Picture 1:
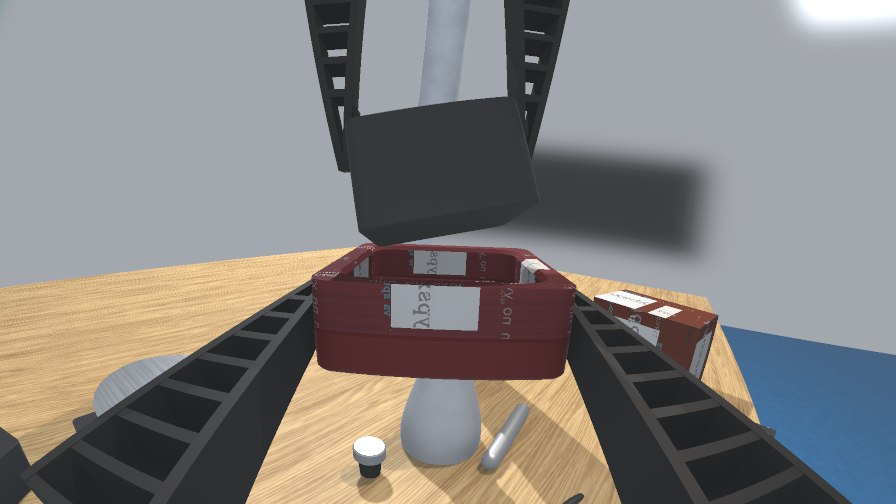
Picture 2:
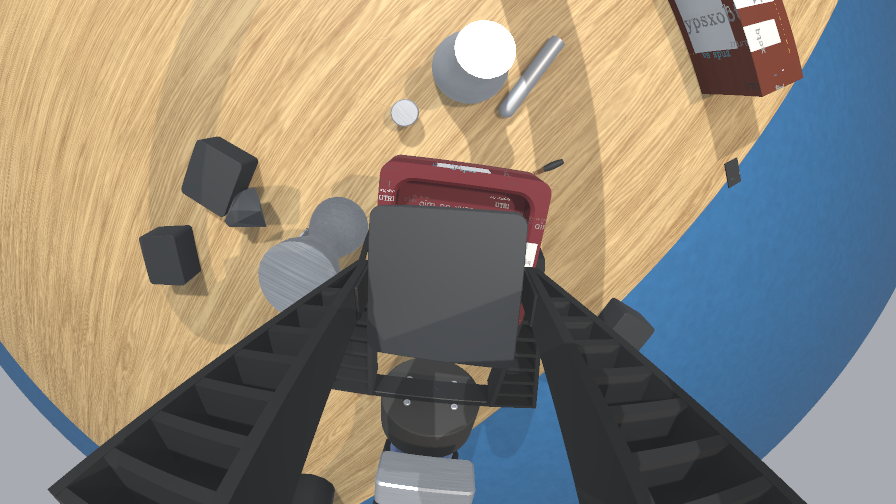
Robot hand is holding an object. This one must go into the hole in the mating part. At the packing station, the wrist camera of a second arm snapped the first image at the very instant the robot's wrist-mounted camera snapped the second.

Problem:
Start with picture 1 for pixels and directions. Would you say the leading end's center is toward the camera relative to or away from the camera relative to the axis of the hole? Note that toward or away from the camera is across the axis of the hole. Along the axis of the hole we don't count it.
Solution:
Toward

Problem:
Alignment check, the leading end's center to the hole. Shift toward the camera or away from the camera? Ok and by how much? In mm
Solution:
Away, 4 mm

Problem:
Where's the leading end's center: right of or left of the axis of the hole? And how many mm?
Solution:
0 mm

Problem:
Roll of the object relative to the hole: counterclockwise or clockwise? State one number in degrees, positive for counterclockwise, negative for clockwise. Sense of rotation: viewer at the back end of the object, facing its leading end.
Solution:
5

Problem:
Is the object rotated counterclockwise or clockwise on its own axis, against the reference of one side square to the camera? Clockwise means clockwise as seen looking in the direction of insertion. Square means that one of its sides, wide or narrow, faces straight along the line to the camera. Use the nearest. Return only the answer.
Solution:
Counterclockwise

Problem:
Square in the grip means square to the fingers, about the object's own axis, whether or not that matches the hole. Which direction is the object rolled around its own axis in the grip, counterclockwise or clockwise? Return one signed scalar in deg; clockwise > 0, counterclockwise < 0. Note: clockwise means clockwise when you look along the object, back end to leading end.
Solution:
1

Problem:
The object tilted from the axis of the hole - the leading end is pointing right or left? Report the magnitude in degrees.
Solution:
Right, 12°

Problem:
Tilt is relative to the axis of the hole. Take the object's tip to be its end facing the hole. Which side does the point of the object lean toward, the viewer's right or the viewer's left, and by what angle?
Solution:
The viewer's right, 12°

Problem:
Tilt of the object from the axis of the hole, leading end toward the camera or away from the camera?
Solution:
Toward
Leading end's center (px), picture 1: (446, 227)
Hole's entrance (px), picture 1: (444, 259)
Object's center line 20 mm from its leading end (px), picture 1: (436, 176)
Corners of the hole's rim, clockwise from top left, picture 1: (339, 274), (378, 245), (512, 250), (548, 282)
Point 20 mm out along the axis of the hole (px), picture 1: (446, 208)
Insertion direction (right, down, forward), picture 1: [-0.04, 0.99, 0.16]
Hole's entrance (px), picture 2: (457, 252)
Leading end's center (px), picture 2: (456, 271)
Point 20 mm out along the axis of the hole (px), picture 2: (458, 269)
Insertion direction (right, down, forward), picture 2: [-0.01, -0.37, 0.93]
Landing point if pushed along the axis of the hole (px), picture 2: (456, 260)
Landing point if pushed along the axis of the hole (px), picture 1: (444, 261)

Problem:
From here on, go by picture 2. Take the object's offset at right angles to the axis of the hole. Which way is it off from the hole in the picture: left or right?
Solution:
Left

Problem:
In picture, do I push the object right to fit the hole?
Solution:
Yes
